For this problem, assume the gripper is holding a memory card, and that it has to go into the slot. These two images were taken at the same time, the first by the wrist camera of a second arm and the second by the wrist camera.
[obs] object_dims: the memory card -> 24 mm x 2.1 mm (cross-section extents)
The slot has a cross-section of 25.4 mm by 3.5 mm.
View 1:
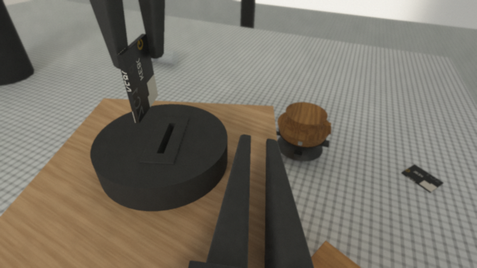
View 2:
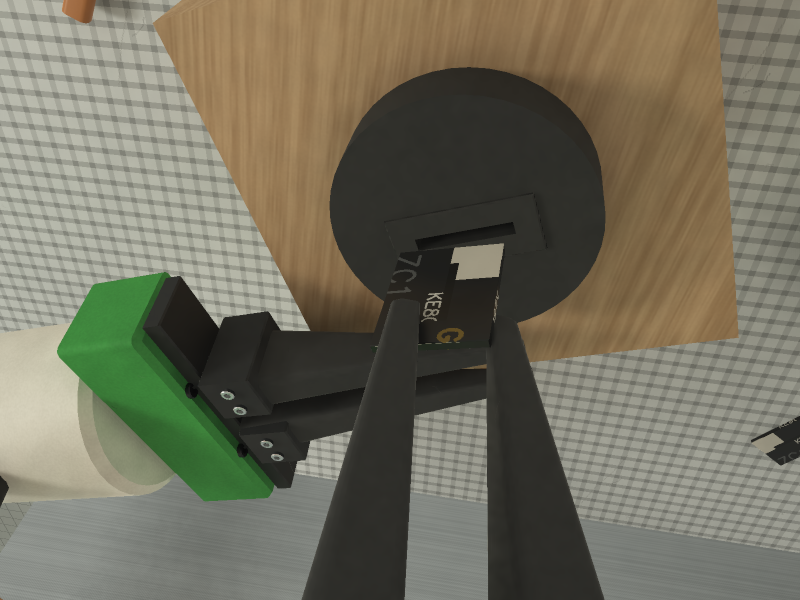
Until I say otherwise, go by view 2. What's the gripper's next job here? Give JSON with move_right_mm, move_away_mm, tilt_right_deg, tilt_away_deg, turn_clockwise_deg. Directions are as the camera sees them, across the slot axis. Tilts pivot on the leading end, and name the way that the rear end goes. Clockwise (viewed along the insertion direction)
{"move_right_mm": 2.3, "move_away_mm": 6.9, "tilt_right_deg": 2, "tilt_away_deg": -1, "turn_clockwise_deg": -4}
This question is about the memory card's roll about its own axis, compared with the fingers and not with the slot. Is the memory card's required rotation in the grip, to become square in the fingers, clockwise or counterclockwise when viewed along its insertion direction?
Clockwise
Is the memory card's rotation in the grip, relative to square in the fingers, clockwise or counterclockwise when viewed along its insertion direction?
Counterclockwise
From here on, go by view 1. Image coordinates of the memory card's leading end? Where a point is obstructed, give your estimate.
[147, 108]
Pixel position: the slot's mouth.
[166, 137]
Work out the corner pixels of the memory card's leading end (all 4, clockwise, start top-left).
[154, 95], [158, 95], [139, 123], [135, 123]
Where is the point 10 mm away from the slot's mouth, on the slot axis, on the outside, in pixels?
[164, 121]
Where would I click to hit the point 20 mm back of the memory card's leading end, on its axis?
[138, 70]
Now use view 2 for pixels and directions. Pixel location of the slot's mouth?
[464, 236]
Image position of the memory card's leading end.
[452, 251]
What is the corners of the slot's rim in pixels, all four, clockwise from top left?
[414, 239], [512, 221], [516, 233], [418, 250]
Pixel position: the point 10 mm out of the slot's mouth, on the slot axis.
[460, 260]
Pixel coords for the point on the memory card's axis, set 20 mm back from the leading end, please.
[438, 307]
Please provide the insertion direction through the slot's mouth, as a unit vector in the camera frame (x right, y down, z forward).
[0.16, -0.63, 0.76]
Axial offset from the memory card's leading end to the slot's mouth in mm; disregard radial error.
17 mm
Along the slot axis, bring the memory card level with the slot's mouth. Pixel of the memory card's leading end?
[459, 212]
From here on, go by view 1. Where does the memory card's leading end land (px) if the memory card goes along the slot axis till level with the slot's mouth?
[153, 135]
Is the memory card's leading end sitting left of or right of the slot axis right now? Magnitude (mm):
7 mm left
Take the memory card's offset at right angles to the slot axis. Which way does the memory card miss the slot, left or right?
left
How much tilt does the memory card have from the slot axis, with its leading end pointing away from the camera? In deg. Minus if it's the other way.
2
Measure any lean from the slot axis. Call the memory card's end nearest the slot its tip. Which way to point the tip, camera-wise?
Toward the camera.
